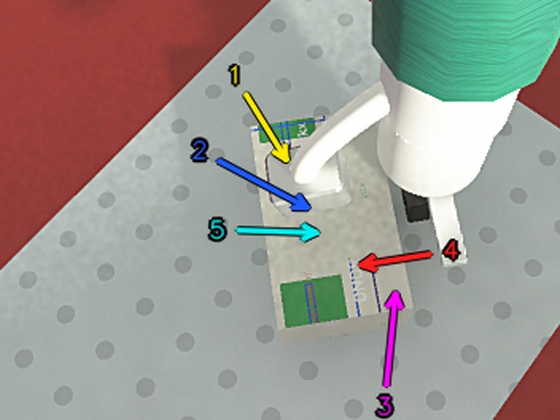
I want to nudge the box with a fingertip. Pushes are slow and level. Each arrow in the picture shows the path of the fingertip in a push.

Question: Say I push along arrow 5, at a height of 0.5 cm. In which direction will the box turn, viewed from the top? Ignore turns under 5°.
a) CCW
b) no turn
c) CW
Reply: b
